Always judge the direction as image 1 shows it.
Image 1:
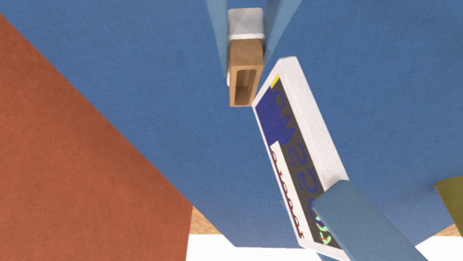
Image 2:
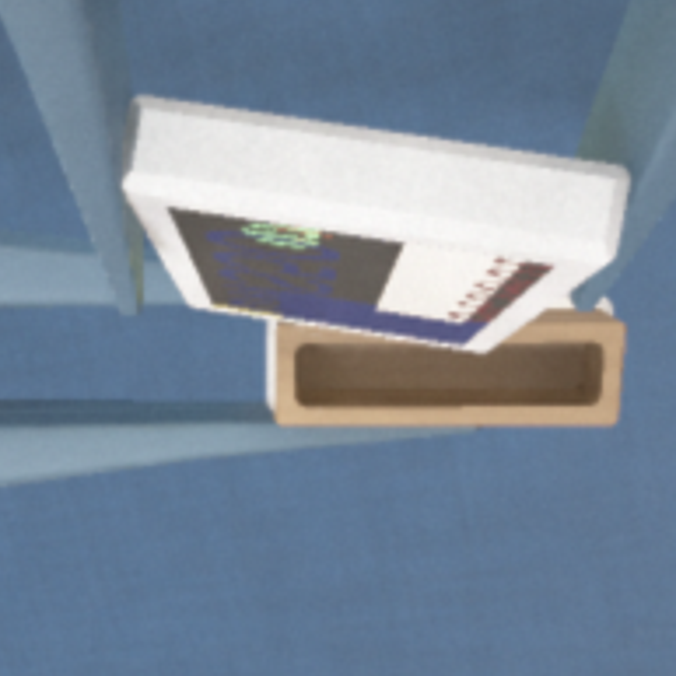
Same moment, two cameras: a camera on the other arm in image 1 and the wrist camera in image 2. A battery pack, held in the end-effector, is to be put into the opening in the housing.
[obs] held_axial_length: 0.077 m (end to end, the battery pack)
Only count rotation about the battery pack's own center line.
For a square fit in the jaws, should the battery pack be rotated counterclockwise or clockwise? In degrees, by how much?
Counterclockwise, 10 degrees
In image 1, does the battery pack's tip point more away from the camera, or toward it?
Away
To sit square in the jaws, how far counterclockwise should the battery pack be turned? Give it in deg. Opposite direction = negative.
10
